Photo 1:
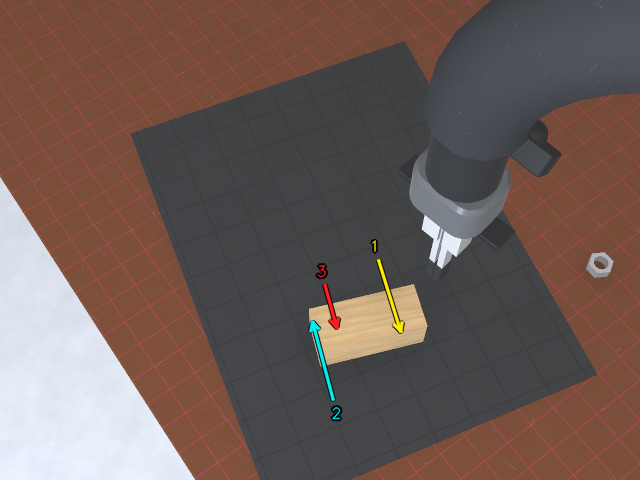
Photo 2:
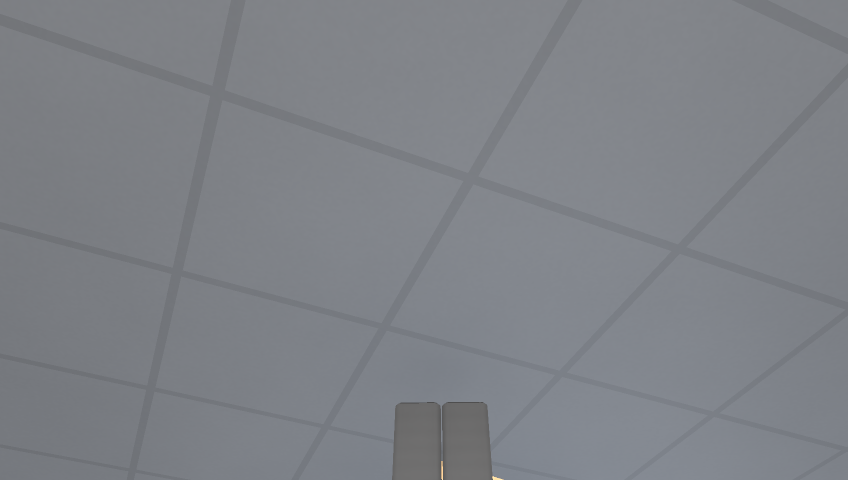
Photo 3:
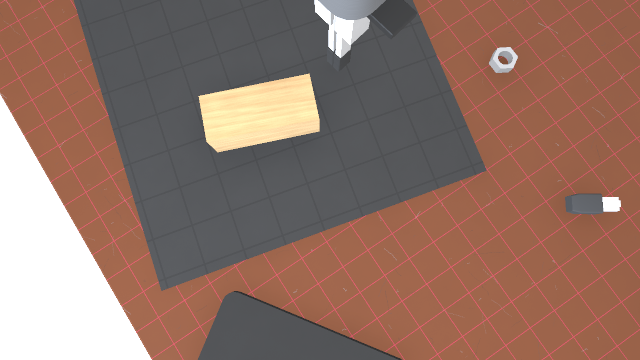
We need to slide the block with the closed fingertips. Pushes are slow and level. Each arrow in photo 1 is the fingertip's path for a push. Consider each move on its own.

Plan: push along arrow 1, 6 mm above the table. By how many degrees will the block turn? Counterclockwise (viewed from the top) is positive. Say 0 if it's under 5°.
-36

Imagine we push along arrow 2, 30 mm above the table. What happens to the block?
It slides, and turns clockwise by about 35° (seen from above).
